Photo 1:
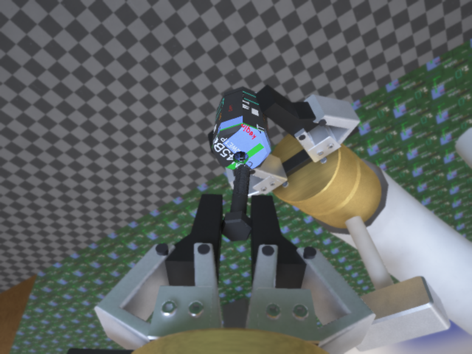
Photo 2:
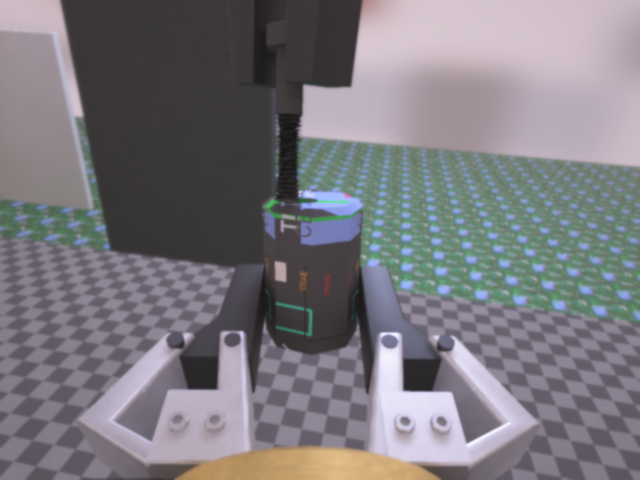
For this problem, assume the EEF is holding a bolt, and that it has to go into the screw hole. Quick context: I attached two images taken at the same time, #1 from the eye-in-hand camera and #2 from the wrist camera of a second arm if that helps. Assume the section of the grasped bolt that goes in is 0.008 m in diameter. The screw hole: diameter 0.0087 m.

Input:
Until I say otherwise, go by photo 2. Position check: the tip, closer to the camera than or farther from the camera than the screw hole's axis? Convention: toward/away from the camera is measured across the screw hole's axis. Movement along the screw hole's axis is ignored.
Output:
Closer

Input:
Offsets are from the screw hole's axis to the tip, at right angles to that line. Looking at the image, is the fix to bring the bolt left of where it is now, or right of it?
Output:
The fix is to bring it right.

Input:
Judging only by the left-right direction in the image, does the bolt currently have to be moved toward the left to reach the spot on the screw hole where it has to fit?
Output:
No

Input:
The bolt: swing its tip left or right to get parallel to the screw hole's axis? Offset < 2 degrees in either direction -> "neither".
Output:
neither

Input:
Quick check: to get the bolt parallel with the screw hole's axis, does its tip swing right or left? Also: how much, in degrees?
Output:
1 degree right

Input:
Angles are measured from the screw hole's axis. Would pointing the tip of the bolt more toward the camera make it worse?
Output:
Yes

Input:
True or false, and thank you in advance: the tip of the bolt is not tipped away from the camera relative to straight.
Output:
True
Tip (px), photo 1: [243, 171]
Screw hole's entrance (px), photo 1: [240, 157]
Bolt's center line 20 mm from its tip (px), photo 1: [240, 193]
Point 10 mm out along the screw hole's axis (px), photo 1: [240, 169]
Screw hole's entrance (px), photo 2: [304, 200]
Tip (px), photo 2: [287, 201]
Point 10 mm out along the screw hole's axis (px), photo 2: [304, 167]
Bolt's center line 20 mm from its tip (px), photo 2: [288, 130]
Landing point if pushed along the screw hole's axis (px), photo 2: [287, 205]
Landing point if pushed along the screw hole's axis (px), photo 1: [243, 170]
